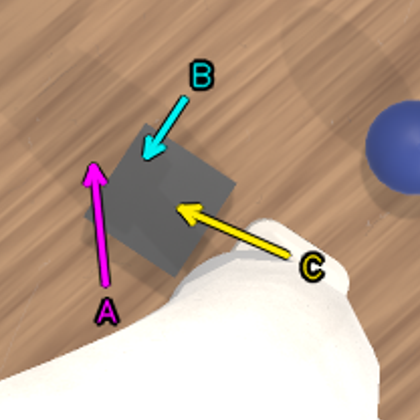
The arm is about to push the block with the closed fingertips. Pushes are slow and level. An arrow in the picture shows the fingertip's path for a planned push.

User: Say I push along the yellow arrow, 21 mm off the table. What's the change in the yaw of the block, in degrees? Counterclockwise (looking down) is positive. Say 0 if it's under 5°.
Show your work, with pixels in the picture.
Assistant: The push goes from (286, 255) to (181, 208).
In the picture, it goes mostly left.
The center of mass is at (160, 198).
The push's line passes through the center of mass.
Pushing left, through the center of mass, slides it with almost no turn.
Answer: 0
